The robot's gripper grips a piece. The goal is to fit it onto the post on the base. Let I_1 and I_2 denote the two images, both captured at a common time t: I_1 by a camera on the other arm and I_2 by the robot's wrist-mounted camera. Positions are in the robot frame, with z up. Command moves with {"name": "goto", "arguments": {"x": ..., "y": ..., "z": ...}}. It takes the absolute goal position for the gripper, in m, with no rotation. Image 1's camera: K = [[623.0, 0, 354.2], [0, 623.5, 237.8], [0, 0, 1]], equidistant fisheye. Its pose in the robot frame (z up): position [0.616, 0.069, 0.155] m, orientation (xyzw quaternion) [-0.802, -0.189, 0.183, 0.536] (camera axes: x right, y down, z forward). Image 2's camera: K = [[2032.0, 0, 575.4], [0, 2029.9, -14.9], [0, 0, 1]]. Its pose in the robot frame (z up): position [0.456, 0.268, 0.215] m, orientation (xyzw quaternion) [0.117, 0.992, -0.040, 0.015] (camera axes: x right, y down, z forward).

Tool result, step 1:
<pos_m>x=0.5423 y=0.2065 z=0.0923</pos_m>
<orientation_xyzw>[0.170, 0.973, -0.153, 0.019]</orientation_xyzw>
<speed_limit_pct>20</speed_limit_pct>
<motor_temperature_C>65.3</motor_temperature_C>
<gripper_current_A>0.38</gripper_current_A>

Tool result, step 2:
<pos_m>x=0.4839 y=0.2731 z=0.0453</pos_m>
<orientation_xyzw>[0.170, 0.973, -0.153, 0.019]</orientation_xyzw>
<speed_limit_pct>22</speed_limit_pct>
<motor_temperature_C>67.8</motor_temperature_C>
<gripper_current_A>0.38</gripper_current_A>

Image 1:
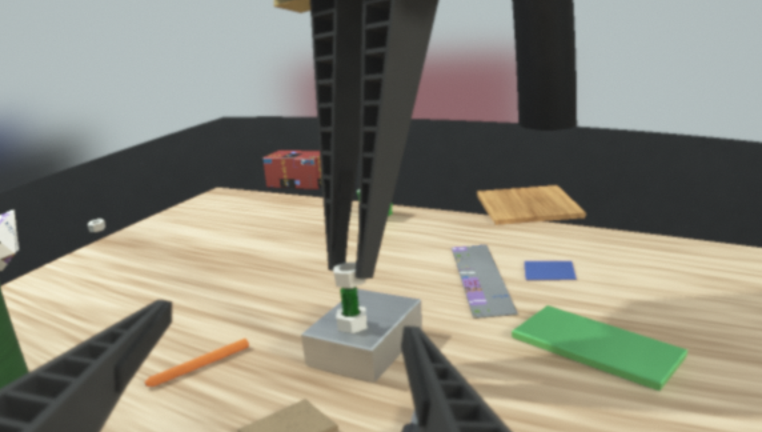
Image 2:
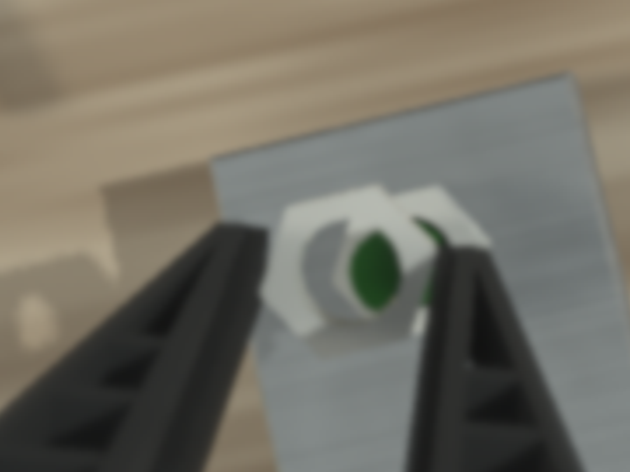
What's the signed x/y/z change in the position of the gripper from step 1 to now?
x=-0.0584 y=0.0666 z=-0.0470
